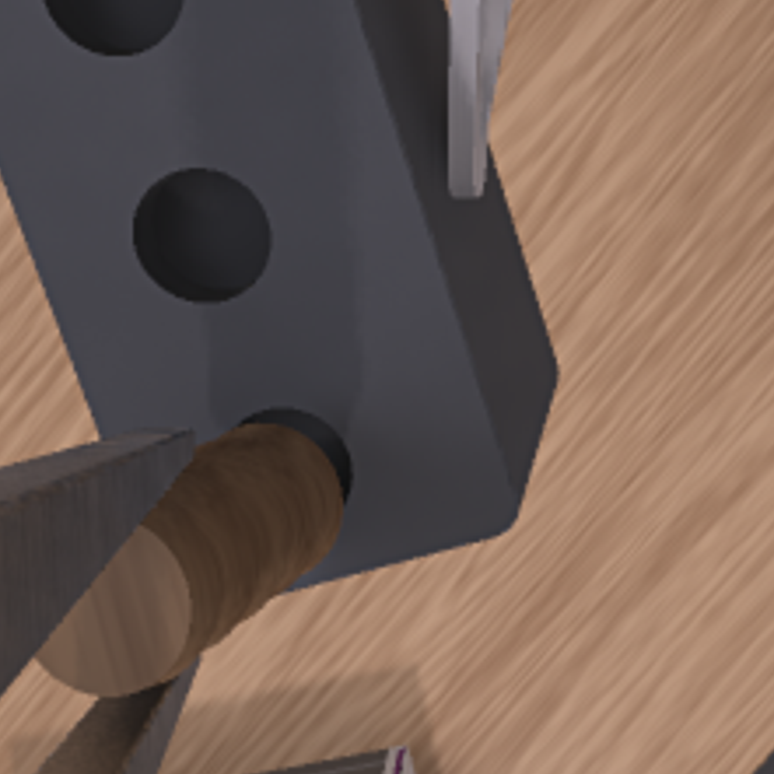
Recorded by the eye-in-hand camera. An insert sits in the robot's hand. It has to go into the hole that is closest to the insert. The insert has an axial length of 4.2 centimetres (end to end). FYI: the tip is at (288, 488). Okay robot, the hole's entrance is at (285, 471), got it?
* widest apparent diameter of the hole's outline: 136 px
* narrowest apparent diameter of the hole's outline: 124 px
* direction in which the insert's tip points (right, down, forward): [0.13, -0.05, 0.99]
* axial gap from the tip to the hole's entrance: 1.6 mm
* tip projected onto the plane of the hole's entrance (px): (292, 483)

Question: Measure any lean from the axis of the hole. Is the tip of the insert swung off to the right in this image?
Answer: Yes.

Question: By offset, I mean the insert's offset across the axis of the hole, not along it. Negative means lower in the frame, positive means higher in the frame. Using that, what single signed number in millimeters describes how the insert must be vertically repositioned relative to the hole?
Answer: +1.5 mm

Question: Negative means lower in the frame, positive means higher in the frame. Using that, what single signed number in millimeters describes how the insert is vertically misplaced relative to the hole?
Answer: -1.5 mm

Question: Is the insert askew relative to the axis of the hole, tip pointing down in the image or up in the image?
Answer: down
